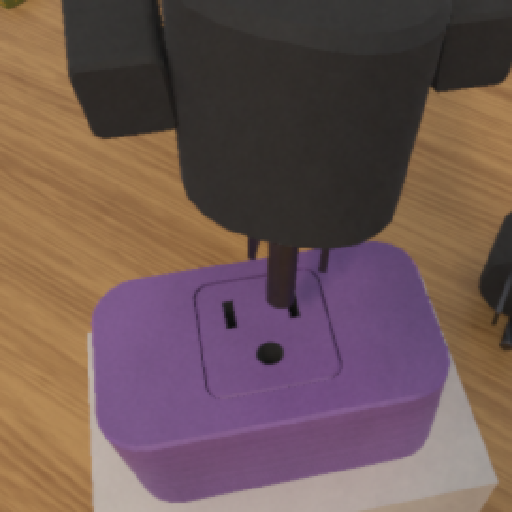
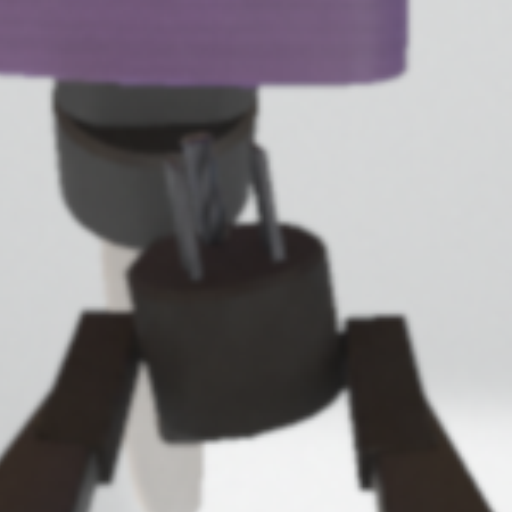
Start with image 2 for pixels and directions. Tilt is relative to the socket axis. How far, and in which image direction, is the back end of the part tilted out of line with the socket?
8° to the right
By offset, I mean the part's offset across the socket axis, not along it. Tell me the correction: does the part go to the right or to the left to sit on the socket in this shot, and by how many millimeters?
To the left, 5.0 millimeters
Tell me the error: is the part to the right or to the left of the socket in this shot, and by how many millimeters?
To the right, 5.0 millimeters
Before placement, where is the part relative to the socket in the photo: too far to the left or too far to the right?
It's too far to the right.
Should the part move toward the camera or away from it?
away
